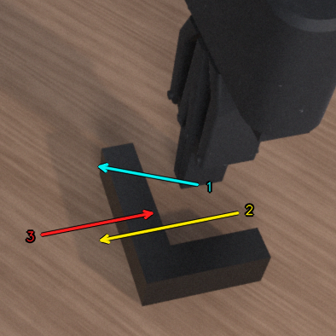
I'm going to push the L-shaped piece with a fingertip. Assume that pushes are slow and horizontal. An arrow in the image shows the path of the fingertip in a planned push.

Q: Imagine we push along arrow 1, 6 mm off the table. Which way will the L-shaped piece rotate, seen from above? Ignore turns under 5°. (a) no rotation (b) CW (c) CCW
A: c
